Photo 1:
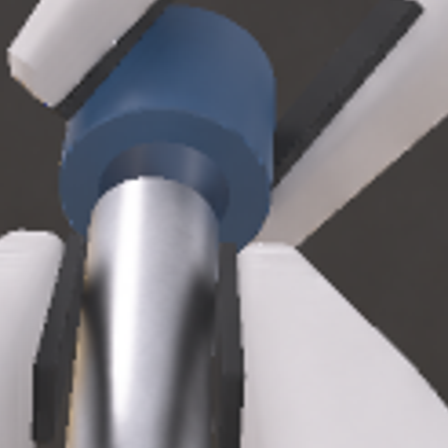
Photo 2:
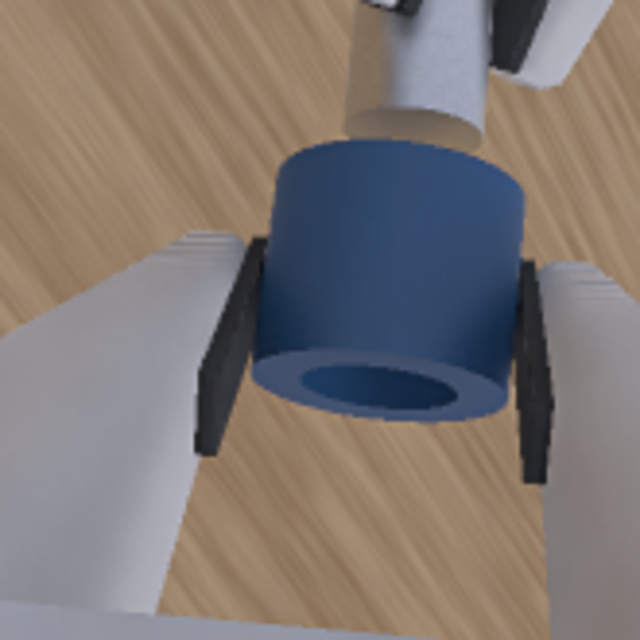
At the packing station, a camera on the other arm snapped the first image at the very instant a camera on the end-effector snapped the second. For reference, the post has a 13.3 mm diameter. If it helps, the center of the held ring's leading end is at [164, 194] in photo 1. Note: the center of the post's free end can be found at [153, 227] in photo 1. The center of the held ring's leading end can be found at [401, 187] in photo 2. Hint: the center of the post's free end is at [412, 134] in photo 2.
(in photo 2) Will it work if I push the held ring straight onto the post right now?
No. Shift the held ring 0.6 mm right and 0.6 mm away from the camera. Then guide it straight on.
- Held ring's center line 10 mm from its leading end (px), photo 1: [170, 137]
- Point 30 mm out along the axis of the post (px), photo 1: [164, 60]
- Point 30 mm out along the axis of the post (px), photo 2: [385, 452]
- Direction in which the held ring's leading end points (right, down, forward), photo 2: [0.11, -0.93, 0.35]
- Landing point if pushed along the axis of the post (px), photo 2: [406, 131]
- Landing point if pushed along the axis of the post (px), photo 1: [161, 228]

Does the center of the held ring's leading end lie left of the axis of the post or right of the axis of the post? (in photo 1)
Right
